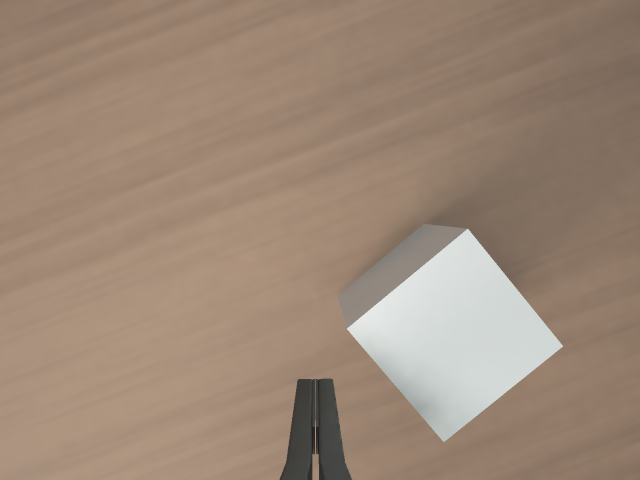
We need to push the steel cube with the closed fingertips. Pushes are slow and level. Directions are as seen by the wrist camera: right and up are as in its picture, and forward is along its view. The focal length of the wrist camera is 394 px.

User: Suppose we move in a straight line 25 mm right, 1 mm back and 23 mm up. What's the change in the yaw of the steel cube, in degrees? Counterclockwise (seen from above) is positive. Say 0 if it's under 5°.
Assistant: -17

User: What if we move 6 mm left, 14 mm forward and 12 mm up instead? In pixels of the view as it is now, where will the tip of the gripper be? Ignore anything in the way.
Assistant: [299, 346]
